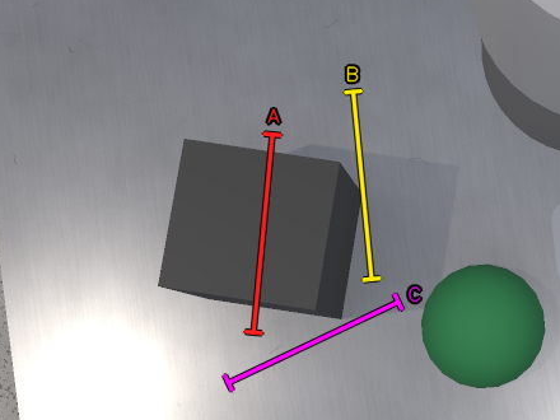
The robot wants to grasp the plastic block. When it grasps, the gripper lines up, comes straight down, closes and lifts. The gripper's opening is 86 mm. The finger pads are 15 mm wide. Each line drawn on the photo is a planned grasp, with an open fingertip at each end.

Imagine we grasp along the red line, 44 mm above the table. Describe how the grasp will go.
It's held firmly, and lifts cleanly.
